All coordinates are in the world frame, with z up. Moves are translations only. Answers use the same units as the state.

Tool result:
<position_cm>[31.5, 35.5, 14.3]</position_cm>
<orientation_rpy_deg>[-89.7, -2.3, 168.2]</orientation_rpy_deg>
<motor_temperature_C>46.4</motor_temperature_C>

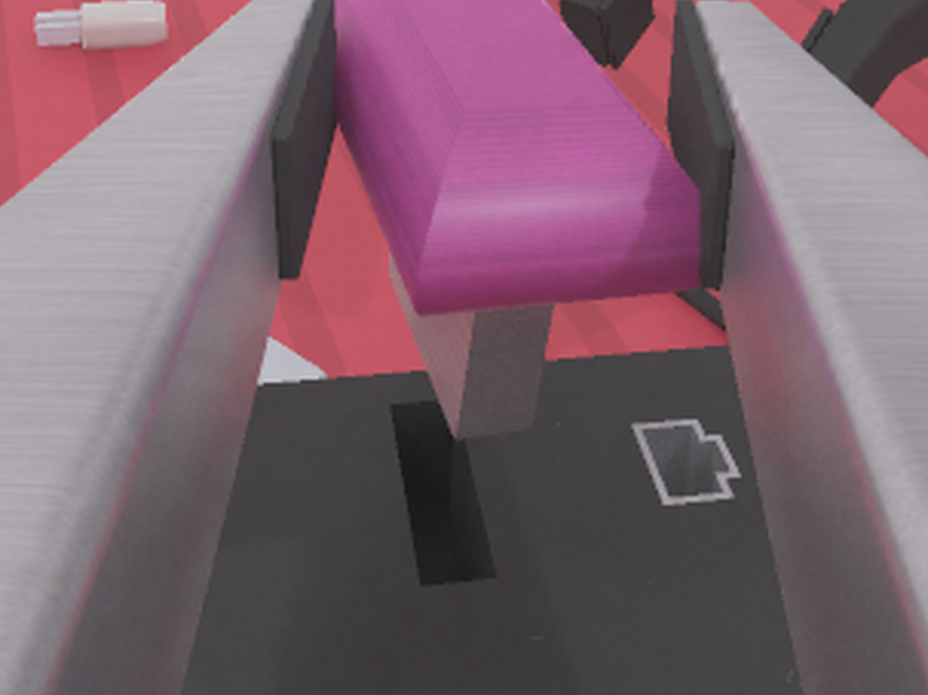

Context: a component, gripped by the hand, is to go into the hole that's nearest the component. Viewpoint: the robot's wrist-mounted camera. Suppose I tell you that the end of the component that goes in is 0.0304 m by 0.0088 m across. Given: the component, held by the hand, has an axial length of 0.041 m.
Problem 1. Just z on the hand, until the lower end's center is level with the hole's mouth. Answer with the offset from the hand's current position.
[0.0, 0.0, -2.5]
